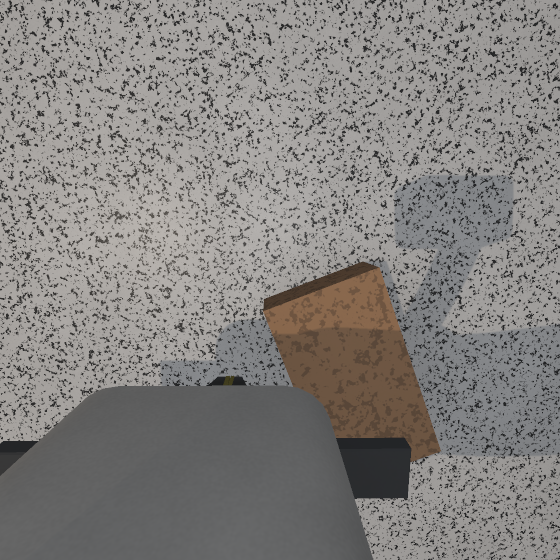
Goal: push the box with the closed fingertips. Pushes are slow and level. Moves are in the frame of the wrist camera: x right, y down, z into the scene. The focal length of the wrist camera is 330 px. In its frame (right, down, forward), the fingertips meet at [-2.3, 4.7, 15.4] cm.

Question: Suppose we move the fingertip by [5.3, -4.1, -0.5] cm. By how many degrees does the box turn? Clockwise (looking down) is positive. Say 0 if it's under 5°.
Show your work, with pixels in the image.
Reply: The push goes from [230, 380] to [346, 292].
In the image, it goes mostly right.
The center of mass is at [349, 371].
The push's line passes above the center of mass.
Pushing right, above the center of mass, turns it clockwise.
Answer: 43
